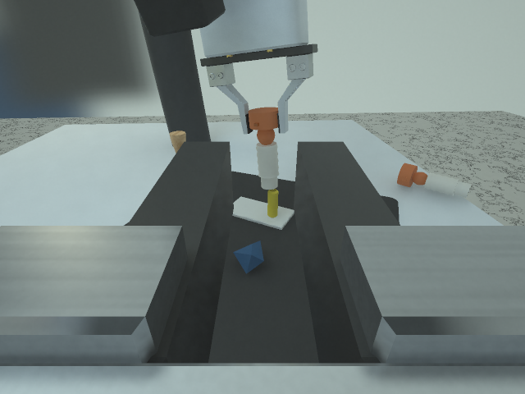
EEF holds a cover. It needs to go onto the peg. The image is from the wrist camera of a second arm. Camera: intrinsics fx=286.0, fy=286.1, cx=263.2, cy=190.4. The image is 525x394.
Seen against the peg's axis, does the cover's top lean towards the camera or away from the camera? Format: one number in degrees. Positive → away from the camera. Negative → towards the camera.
2
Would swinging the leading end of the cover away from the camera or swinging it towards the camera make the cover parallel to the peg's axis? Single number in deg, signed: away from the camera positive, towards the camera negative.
2
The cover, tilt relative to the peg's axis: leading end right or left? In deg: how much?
4 degrees right
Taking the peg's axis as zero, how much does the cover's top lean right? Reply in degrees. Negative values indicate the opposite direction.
-4
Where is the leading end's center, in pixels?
(269, 186)
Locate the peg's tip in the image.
(273, 189)
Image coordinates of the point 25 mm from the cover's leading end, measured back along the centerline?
(267, 162)
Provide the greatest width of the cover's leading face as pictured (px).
16
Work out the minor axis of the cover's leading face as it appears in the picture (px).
7
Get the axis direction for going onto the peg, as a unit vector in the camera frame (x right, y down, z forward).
[0.00, 0.89, 0.46]
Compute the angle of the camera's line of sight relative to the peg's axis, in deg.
63
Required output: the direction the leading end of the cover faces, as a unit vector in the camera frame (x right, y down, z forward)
[0.08, 0.90, 0.43]
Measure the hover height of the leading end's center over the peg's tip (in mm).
3
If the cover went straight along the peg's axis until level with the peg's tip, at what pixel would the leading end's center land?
(269, 189)
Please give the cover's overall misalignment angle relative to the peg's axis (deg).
5
